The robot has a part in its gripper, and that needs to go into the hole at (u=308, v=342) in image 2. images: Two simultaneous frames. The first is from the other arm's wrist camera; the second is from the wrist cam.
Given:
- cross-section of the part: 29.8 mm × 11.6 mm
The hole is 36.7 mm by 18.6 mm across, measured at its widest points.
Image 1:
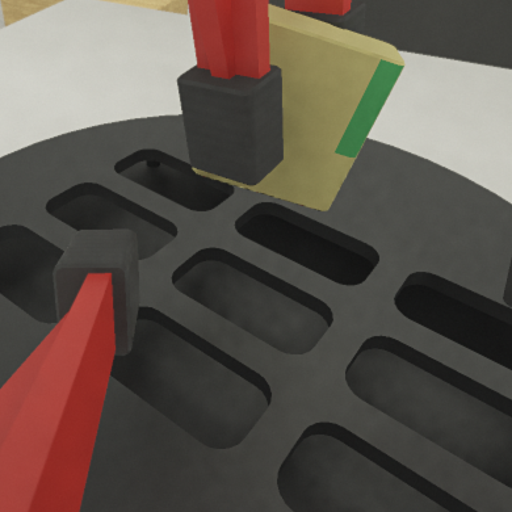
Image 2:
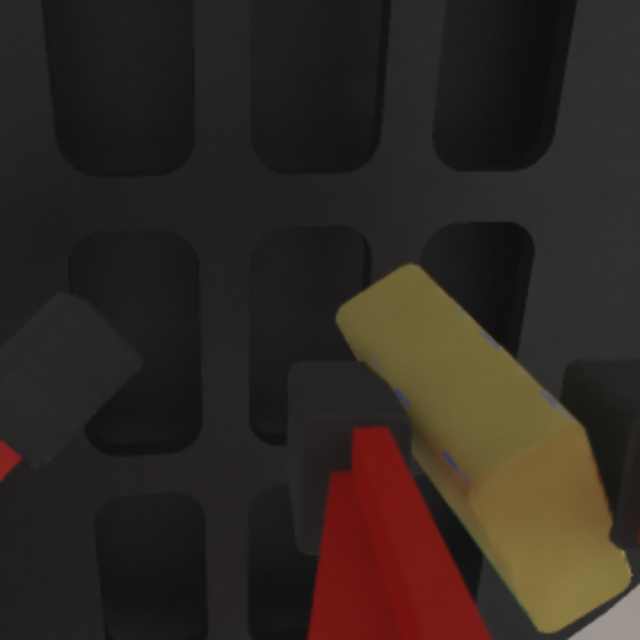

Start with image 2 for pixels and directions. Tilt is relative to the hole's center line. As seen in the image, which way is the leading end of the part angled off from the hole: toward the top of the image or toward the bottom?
top
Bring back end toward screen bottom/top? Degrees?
Toward screen top, 9°
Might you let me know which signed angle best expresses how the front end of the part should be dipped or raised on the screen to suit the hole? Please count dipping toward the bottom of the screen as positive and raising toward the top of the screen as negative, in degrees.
+9°
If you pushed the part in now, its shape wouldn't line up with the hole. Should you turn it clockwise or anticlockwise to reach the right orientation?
Turn it clockwise.
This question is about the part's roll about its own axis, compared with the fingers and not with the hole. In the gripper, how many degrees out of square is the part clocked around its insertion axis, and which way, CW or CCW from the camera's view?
29° CCW
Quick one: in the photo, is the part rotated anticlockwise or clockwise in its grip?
It's rotated anticlockwise in its grip.
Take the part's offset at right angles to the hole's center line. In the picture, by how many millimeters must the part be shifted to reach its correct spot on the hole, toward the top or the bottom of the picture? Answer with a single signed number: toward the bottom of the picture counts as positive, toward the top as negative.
+6.0 mm
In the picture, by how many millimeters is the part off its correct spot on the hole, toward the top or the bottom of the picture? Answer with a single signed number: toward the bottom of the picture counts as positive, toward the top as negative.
-6.0 mm
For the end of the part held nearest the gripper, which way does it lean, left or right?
right
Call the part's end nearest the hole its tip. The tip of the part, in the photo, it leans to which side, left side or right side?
left
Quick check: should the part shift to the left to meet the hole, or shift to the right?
It should shift to the left.
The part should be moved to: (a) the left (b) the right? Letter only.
a
